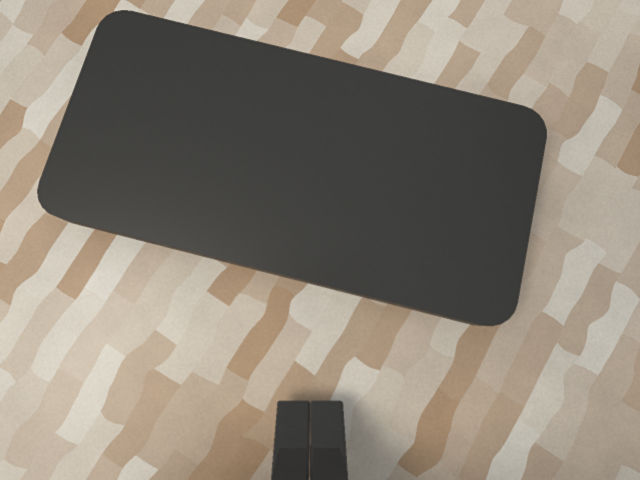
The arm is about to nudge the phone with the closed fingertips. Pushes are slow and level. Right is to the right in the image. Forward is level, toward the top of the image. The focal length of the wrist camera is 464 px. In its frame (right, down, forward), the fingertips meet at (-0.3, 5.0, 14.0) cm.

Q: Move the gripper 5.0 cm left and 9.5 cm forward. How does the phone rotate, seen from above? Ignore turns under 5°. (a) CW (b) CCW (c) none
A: a
